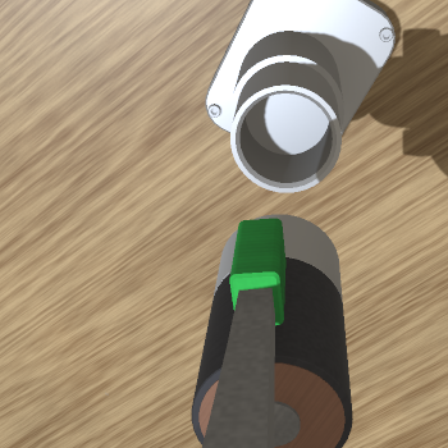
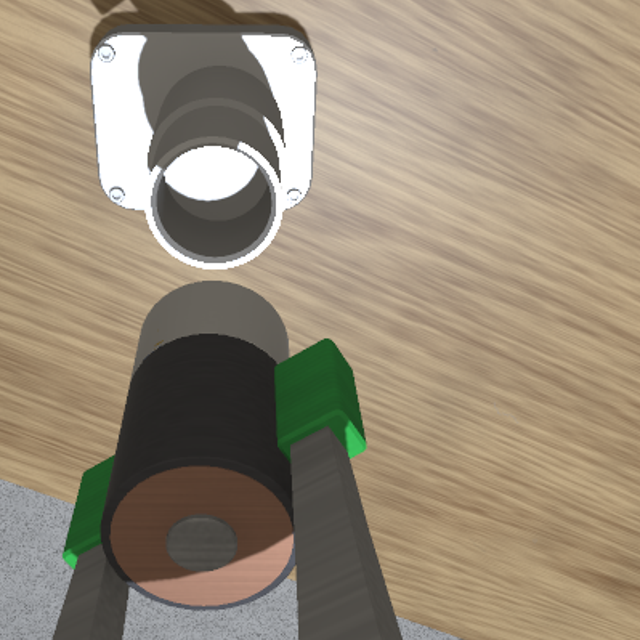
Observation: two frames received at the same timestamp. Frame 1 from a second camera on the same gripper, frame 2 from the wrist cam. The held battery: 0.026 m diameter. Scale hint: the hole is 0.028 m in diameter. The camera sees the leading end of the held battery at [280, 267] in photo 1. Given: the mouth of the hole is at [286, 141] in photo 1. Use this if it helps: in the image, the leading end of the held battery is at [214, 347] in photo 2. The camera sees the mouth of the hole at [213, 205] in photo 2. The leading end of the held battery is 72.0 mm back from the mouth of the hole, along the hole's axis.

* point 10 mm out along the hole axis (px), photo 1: [285, 153]
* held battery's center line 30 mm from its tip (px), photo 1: [275, 348]
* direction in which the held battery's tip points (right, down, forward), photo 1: [0.00, -0.54, 0.84]
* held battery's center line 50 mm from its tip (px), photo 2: [201, 540]
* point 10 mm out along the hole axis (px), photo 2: [212, 221]
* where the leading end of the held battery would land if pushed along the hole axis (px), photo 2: [223, 200]
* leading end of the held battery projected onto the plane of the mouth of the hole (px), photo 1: [286, 149]

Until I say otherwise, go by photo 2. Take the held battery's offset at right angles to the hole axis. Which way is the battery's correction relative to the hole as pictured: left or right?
Left

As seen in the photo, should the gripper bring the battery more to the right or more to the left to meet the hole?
It should bring it more to the left.

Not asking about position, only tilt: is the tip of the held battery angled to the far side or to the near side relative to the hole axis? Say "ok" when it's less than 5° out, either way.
ok

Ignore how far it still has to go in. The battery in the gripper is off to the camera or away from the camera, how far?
To the camera, 1.5 mm.

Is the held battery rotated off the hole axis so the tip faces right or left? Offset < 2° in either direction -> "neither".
neither

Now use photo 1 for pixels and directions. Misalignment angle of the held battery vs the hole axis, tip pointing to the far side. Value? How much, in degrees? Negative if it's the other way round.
0
